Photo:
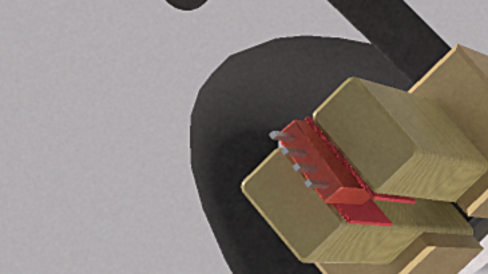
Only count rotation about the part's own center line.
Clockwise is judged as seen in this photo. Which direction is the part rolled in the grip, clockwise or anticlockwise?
clockwise

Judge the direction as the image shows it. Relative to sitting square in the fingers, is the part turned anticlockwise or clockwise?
clockwise

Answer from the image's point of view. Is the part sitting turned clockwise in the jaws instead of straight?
yes

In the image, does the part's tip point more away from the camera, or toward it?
toward

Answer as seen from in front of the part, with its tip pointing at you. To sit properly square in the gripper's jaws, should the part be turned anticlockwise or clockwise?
anticlockwise
